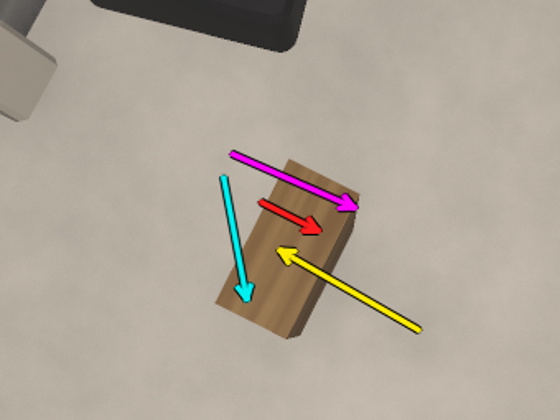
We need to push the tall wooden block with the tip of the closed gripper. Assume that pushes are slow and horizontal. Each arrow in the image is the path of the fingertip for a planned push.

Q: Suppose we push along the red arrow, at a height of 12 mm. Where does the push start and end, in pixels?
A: From [261, 202] to [317, 230]

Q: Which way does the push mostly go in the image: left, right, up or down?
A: right

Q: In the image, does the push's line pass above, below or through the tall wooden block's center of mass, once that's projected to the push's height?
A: Above it

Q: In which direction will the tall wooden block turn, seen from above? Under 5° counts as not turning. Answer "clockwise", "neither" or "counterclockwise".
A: clockwise
